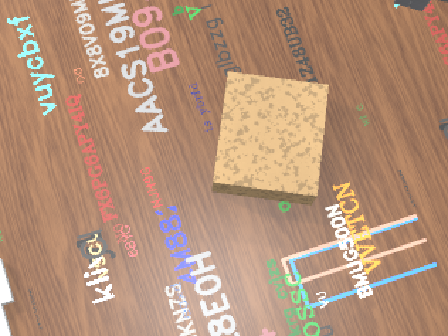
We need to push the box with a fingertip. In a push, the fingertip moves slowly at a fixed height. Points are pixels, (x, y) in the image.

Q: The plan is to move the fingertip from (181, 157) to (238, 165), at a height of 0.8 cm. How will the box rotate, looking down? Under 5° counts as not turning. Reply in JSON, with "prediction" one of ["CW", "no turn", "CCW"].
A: {"prediction": "CCW"}
